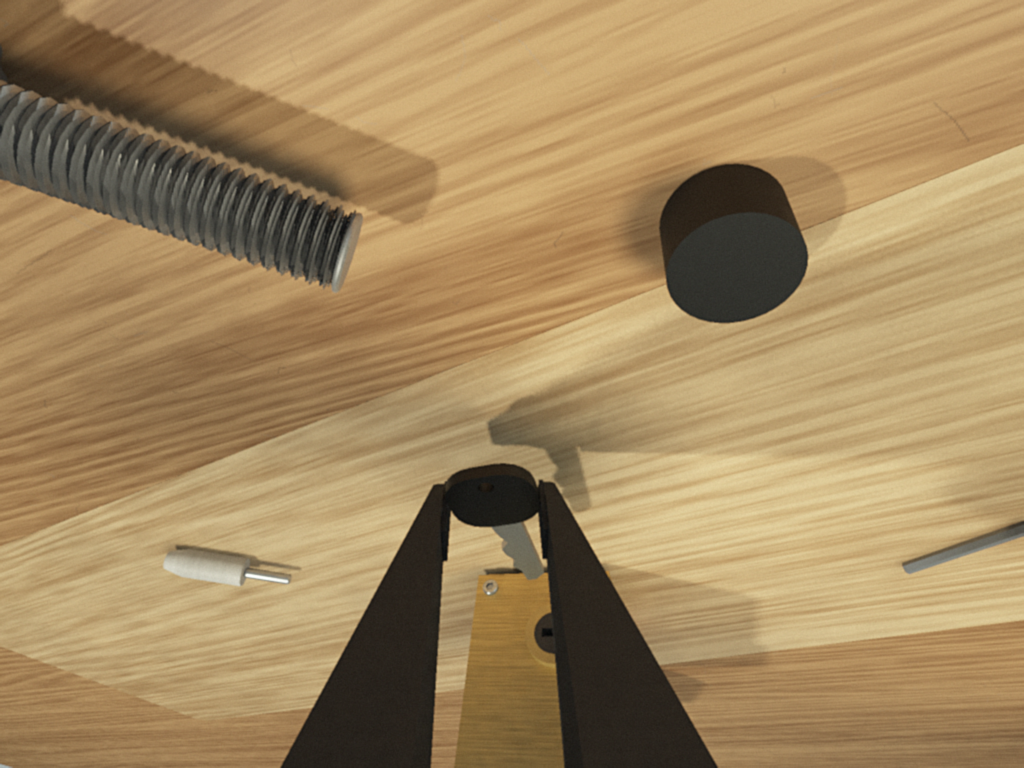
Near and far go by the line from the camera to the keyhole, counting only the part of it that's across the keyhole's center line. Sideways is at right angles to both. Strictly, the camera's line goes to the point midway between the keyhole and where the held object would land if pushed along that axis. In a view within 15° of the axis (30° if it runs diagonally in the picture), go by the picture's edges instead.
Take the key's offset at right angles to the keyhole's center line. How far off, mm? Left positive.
-1 mm
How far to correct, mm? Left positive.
1 mm
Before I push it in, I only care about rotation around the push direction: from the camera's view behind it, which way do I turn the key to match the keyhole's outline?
Clockwise
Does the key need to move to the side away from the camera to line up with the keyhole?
No
